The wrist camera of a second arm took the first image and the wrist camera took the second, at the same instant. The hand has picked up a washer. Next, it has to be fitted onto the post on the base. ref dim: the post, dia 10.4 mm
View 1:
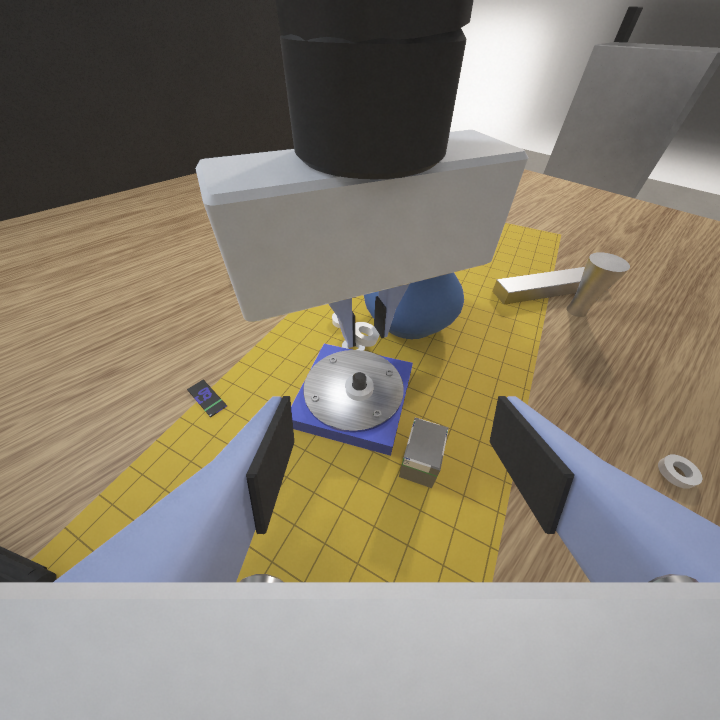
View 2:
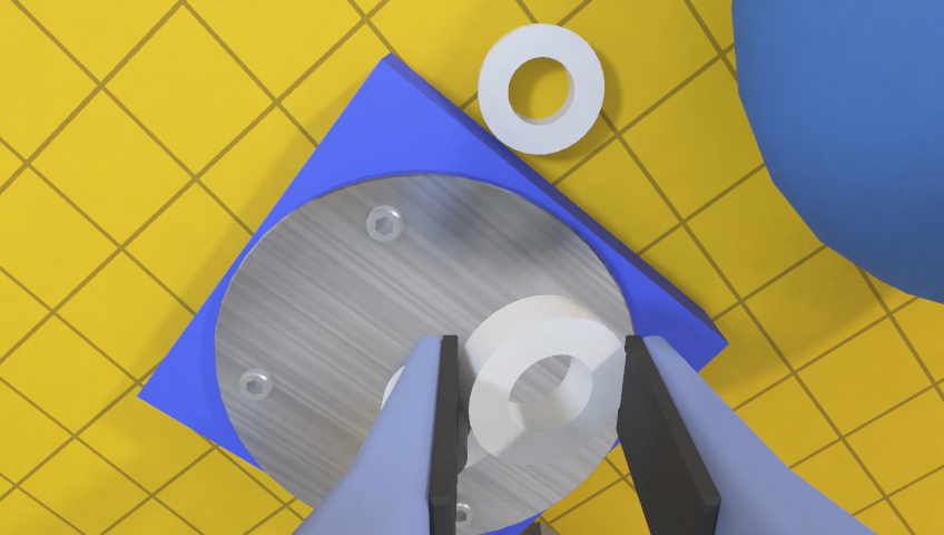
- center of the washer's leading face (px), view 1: [363, 337]
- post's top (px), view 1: [359, 375]
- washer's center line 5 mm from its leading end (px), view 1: [365, 332]
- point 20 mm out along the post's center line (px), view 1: [359, 357]
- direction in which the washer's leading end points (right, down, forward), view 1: [-0.30, 0.70, 0.65]
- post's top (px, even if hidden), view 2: [436, 464]
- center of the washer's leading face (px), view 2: [531, 367]
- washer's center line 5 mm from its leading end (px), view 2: [546, 388]
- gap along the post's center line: 11.5 mm
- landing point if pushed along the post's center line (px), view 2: [525, 326]
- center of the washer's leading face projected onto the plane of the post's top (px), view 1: [363, 347]
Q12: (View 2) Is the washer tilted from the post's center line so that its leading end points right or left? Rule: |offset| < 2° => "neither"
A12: left
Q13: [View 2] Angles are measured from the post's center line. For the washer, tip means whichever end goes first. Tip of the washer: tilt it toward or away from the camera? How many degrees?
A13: Away, 2°
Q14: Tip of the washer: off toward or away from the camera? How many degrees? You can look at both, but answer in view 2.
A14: Toward, 2°
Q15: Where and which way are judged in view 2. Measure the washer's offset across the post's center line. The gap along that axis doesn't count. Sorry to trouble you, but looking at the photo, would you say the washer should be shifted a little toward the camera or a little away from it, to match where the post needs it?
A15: away
